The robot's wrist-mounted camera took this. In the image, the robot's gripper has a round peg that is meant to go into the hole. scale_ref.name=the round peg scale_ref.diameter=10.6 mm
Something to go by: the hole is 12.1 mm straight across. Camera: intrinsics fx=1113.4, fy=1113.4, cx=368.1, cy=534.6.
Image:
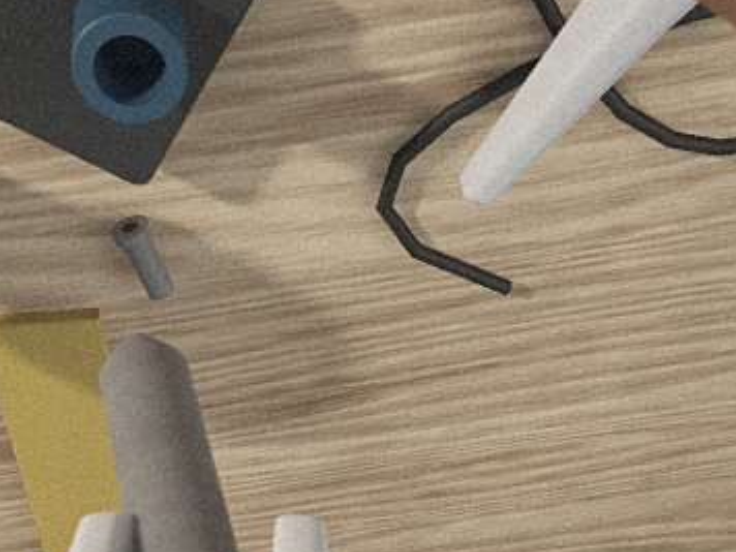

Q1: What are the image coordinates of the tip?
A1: (137, 344)
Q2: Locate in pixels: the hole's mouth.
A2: (130, 71)
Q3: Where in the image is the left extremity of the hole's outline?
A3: (92, 68)
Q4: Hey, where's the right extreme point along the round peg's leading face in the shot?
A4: (151, 343)
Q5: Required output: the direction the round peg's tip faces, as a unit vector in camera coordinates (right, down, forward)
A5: [-0.27, -0.71, 0.64]
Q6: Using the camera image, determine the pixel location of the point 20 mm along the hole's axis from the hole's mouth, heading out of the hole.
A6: (129, 133)
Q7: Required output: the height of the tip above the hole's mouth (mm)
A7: 71.4
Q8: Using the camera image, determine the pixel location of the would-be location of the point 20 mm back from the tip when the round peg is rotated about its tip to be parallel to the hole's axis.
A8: (137, 457)
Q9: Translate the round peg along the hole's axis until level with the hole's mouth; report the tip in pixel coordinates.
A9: (137, 71)
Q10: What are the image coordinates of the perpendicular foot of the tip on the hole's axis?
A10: (128, 344)
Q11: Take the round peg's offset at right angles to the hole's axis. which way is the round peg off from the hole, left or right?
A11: right
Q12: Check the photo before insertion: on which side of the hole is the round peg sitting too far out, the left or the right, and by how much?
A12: The right, 1.1 mm
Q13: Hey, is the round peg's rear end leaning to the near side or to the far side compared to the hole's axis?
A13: near side
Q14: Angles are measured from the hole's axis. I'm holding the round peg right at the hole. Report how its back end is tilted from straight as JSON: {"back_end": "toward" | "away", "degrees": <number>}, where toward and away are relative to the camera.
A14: {"back_end": "toward", "degrees": 2}
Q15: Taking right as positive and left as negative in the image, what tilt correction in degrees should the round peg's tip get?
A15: 8°
